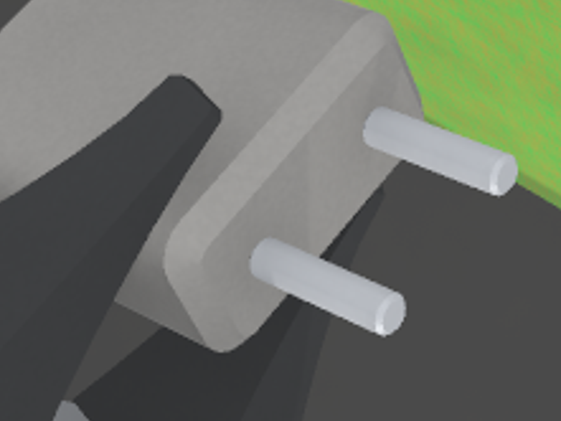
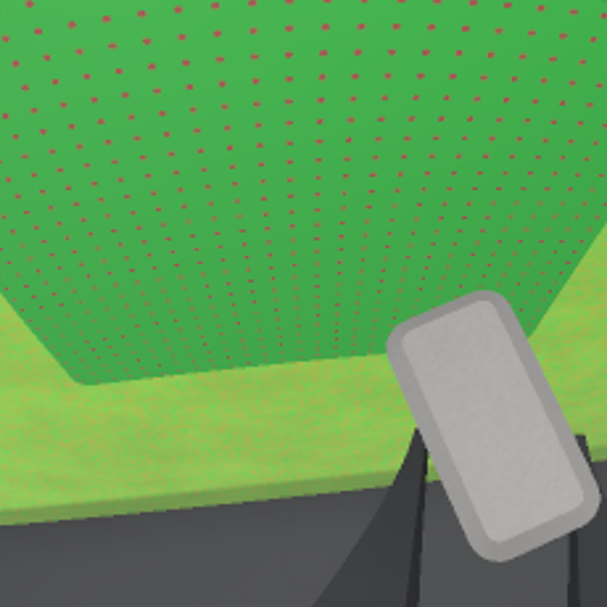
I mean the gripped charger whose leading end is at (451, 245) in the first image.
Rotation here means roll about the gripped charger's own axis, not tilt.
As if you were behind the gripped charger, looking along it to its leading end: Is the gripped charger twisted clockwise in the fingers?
no
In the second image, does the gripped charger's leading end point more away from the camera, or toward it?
away
